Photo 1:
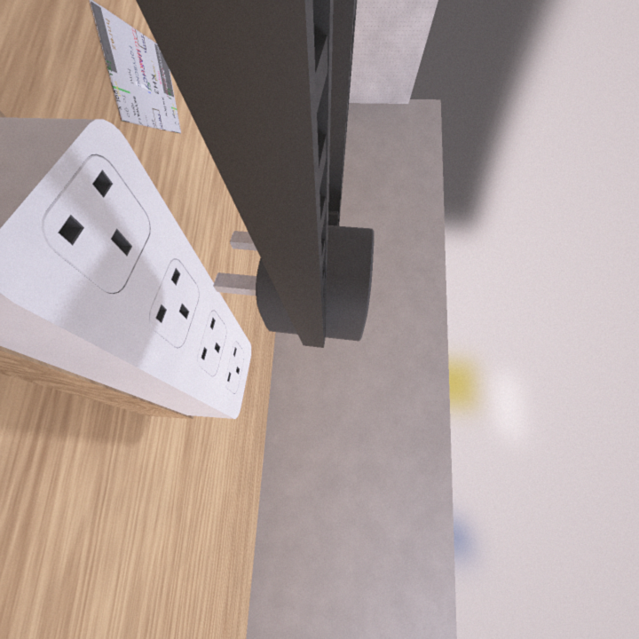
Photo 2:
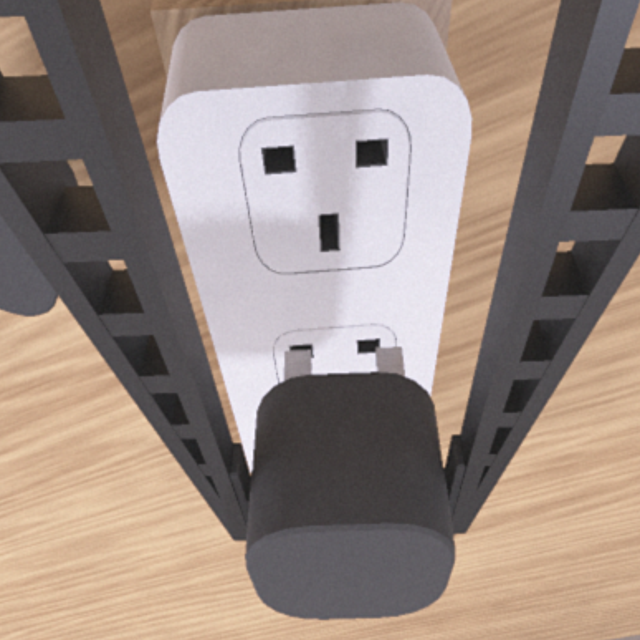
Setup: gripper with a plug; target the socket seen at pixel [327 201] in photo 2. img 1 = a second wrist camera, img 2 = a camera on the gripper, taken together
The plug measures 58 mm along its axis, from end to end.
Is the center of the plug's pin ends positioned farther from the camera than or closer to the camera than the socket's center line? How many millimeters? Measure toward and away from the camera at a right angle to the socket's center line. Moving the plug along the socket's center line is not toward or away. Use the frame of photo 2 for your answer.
Farther, 24.8 mm
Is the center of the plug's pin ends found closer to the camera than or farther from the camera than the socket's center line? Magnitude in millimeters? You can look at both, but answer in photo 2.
Farther, 24.8 mm
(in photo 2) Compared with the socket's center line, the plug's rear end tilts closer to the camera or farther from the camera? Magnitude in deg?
Closer, 1°
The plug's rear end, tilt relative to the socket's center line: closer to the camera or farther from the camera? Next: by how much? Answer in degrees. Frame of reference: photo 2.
Closer, 1°
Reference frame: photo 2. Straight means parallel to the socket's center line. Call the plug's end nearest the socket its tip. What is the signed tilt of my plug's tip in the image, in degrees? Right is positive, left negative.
3°
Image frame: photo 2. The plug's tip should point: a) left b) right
a
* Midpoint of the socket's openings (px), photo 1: (108, 227)
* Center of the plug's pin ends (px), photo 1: (232, 274)
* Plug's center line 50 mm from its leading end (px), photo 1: (347, 285)
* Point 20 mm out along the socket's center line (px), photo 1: (162, 229)
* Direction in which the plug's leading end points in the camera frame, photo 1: [-0.99, -0.10, 0.09]
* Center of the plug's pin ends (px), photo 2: (344, 385)
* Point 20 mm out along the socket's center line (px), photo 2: (333, 248)
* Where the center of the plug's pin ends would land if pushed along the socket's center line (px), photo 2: (333, 295)
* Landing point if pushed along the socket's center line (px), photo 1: (148, 270)
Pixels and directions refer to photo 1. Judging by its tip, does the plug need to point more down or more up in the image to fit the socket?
down
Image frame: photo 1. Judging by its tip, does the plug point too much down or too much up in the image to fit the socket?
up
